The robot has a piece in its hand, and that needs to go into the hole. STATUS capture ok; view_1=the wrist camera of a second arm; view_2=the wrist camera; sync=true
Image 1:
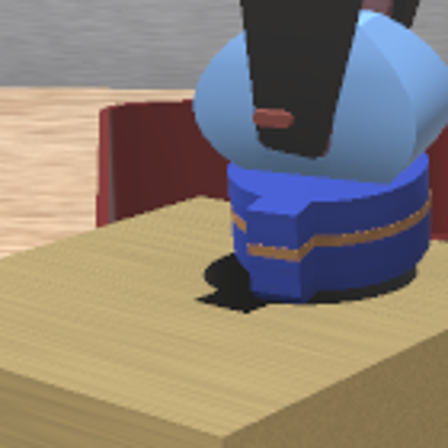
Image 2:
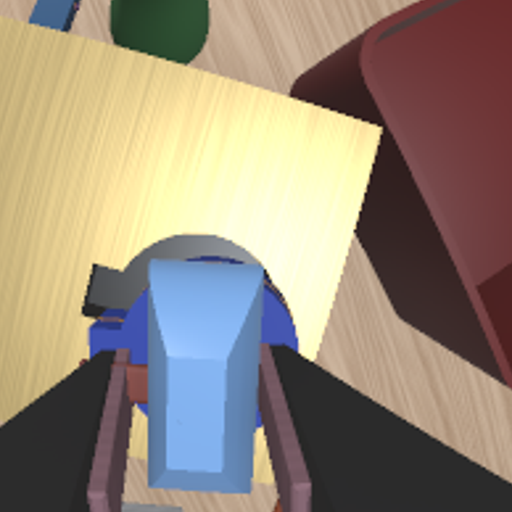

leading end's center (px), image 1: [332, 249]
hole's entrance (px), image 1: [310, 271]
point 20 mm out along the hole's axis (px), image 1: [307, 143]
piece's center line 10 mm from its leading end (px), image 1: [329, 189]
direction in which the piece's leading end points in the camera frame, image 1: [0.07, 0.94, 0.33]
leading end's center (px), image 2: [213, 334]
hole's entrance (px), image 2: [195, 318]
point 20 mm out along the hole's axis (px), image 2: [201, 349]
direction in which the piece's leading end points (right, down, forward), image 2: [0.00, -0.08, 1.00]
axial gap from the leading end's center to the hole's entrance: 2.8 mm
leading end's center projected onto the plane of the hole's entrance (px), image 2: [212, 330]
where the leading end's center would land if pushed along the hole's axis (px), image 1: [332, 267]
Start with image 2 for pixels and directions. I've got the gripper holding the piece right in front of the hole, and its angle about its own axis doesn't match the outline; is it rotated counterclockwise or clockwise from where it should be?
It's rotated 13° counterclockwise from where it should be.
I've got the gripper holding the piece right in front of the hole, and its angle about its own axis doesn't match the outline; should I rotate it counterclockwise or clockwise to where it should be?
Rotate it 13° clockwise.
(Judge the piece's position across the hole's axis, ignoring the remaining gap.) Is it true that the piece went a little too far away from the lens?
Yes
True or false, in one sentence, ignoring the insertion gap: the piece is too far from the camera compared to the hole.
True, it is too far from the camera.
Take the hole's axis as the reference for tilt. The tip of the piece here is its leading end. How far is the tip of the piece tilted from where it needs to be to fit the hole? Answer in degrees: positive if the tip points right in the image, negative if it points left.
+8°
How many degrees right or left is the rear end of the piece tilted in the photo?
8° left.
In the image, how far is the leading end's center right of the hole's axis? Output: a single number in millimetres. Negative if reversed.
2.6
